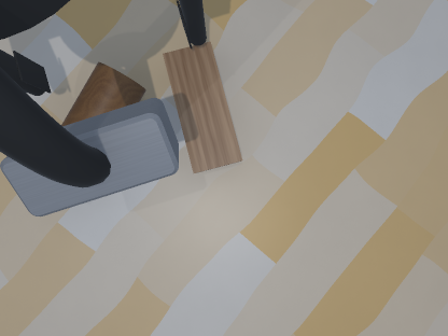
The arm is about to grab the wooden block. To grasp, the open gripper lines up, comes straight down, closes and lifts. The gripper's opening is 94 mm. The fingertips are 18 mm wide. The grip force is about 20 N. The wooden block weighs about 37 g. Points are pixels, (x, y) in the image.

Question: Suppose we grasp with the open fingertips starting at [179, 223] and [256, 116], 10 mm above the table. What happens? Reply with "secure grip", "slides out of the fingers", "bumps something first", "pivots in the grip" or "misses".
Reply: slides out of the fingers
